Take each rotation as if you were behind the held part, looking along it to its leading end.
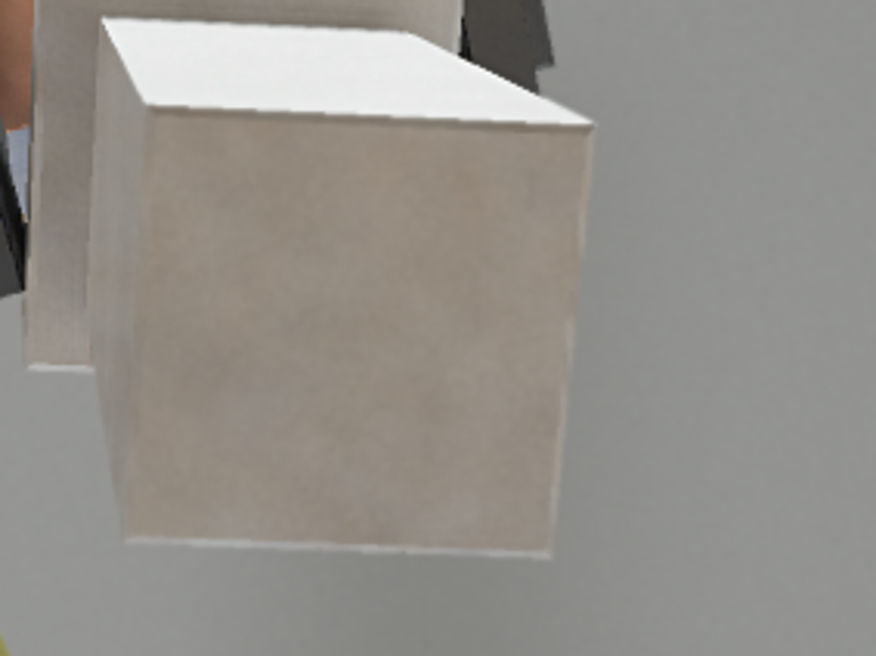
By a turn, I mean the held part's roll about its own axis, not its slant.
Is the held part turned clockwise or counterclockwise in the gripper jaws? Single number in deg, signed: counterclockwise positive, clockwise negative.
18
